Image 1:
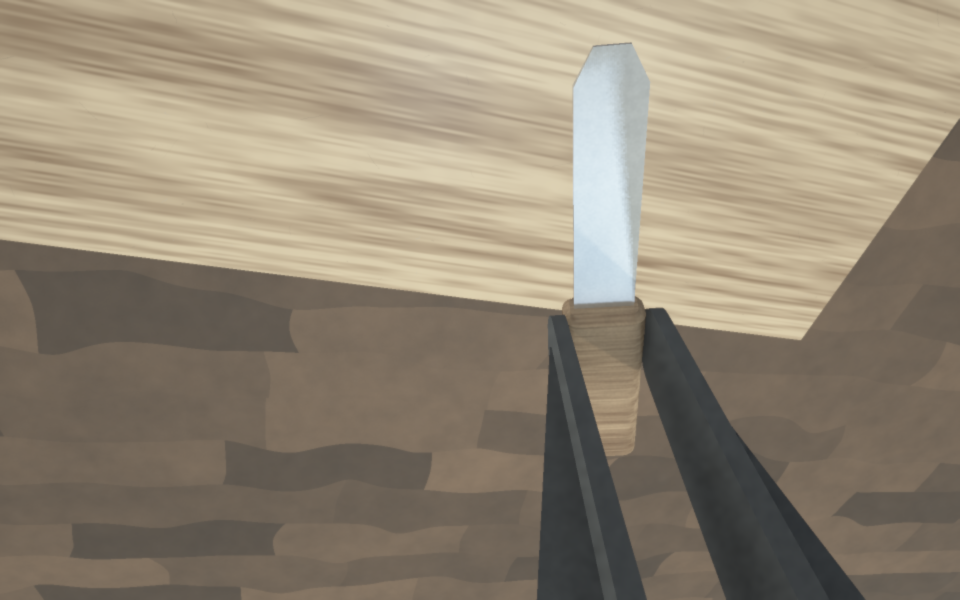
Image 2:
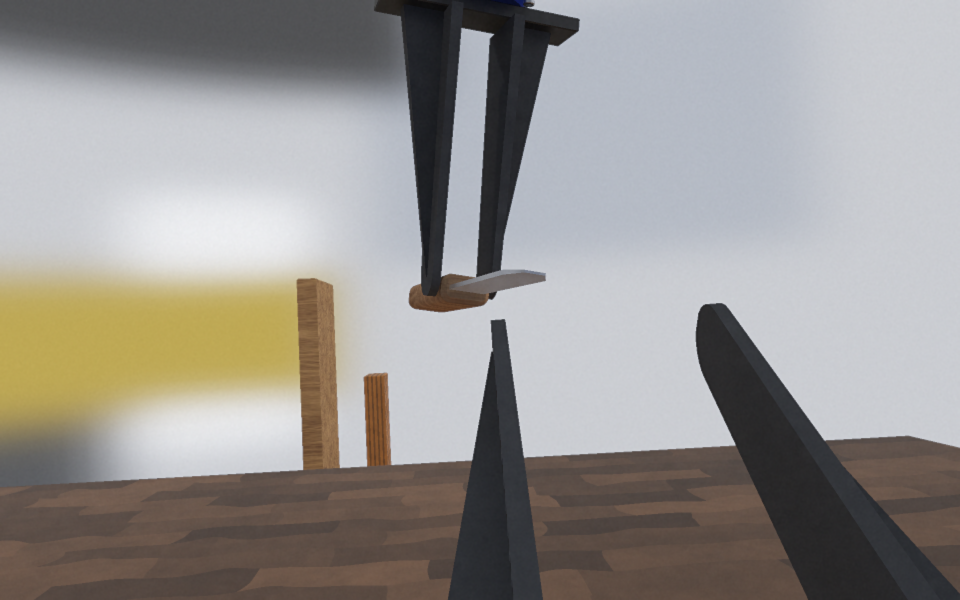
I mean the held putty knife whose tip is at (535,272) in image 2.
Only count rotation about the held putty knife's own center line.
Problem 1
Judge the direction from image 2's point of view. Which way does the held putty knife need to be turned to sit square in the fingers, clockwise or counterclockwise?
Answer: Counterclockwise
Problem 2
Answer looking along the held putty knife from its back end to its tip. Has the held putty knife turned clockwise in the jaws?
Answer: No
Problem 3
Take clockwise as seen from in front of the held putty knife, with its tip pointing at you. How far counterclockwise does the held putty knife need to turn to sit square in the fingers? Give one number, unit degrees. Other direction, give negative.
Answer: 4.1
